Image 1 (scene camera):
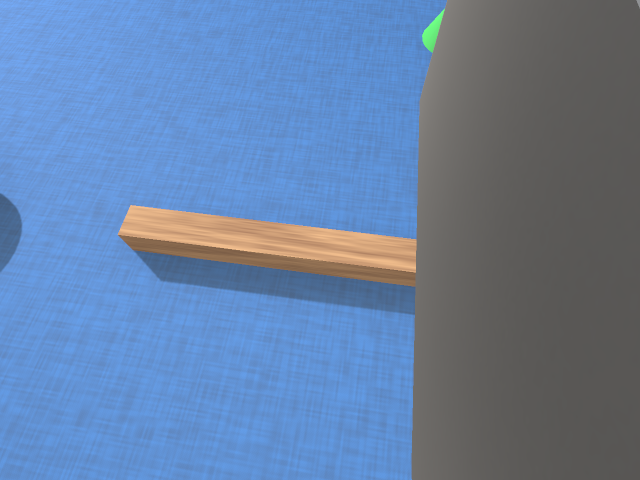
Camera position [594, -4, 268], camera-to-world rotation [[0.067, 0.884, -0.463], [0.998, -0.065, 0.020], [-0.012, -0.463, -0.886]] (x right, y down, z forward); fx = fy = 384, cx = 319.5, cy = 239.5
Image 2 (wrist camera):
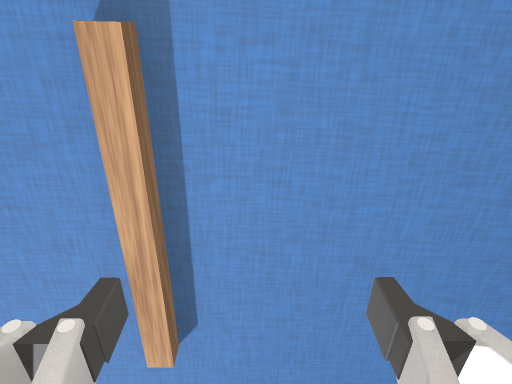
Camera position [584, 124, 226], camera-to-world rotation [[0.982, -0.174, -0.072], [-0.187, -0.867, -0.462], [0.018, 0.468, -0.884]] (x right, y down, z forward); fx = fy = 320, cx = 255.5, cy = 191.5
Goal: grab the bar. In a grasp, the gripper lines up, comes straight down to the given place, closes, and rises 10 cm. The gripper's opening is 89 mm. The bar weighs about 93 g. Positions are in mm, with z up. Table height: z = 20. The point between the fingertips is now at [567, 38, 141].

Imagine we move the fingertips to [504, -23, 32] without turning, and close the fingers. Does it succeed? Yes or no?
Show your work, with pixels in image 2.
Open fingertips: [125, 257] and [241, 257]
Their height above the table: 12 mm
Way in: clear.
The fingers overlap it by 12 mm from their tips.
Width at the pads: 26 mm
Once gripped, the pads press on it about 10° from head-on.
Weight: about 93 g
Center of mass: [142, 234], 22 mm horizontally from the middle of where it's gripped
The pads can hold that.
Answer: Yes

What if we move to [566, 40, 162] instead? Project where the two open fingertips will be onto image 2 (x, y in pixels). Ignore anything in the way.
[95, 342] and [389, 340]

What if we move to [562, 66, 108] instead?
[116, 188] and [330, 189]

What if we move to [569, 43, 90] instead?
[160, 210] and [340, 211]

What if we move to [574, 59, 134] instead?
[128, 234] and [383, 234]

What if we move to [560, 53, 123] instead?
[110, 236] and [337, 236]

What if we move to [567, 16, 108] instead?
[165, 276] and [348, 276]

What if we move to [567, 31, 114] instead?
[151, 261] and [350, 261]

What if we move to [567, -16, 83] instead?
[192, 286] and [339, 286]
